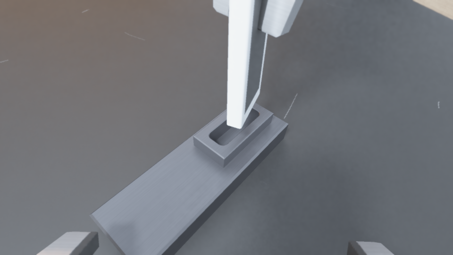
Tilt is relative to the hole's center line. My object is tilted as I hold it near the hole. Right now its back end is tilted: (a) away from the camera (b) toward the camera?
a
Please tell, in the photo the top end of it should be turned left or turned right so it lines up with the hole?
right
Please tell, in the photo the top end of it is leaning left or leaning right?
left
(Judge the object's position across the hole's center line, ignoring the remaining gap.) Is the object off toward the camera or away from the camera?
toward the camera
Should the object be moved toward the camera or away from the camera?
away from the camera
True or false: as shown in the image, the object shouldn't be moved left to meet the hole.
False
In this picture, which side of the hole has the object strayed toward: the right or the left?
It has strayed toward the right.
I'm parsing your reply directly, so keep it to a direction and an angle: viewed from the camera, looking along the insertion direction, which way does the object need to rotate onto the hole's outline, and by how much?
clockwise 18°
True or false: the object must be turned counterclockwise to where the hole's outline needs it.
False
